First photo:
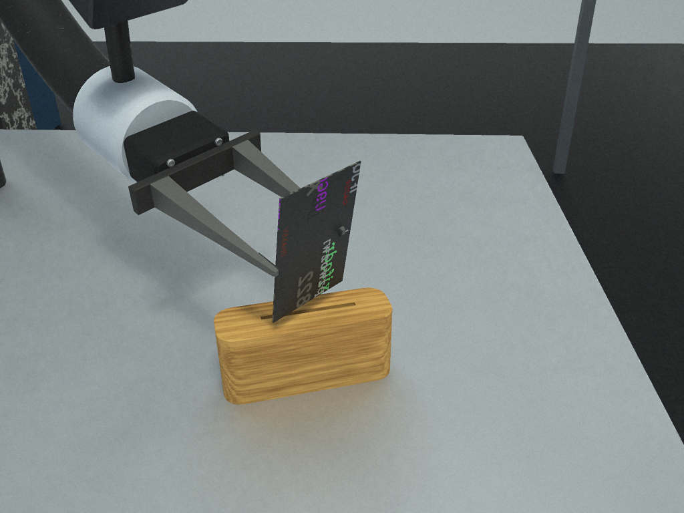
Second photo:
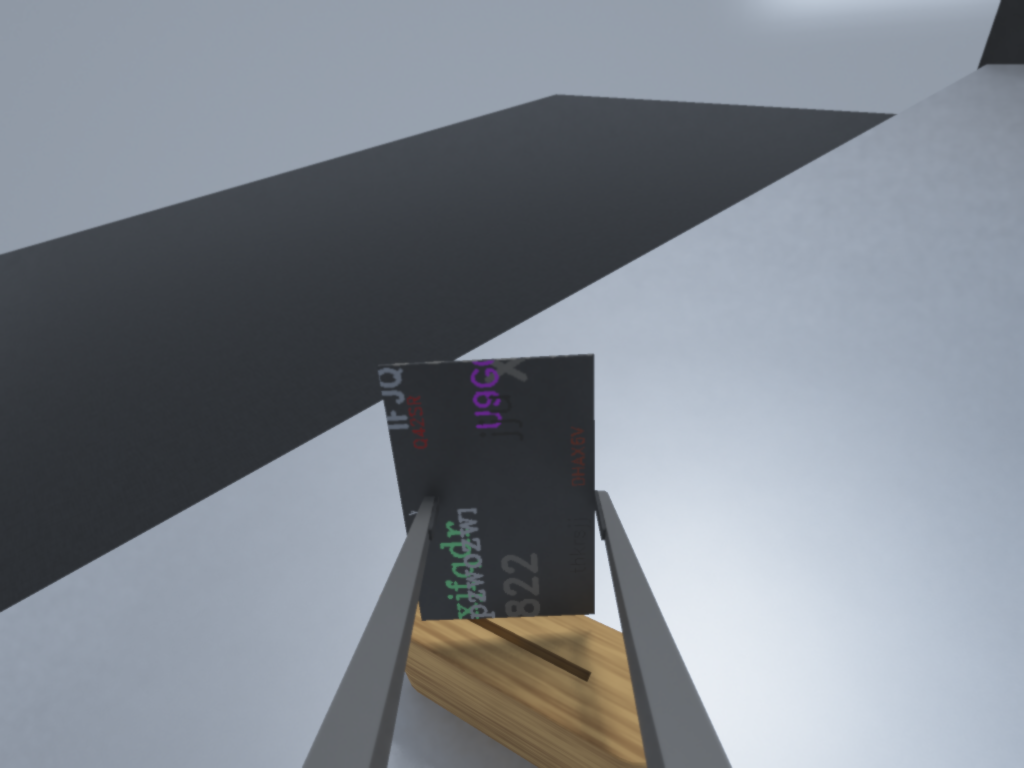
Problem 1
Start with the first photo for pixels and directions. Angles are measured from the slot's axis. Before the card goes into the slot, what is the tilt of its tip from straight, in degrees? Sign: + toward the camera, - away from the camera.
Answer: -12°
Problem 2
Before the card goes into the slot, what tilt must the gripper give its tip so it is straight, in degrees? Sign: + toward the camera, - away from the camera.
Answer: +12°
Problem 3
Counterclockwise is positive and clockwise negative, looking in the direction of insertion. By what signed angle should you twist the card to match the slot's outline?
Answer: -31°
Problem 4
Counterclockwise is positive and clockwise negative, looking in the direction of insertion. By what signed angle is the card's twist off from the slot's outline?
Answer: +31°
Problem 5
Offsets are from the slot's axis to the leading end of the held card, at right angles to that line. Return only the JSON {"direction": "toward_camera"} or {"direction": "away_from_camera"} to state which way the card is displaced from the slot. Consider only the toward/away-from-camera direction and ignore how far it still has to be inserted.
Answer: {"direction": "toward_camera"}
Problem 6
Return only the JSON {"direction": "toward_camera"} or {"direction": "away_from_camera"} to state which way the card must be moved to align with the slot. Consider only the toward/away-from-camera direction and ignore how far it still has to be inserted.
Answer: {"direction": "away_from_camera"}
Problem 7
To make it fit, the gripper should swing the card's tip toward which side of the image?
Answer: Right
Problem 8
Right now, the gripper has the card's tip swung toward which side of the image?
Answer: Left
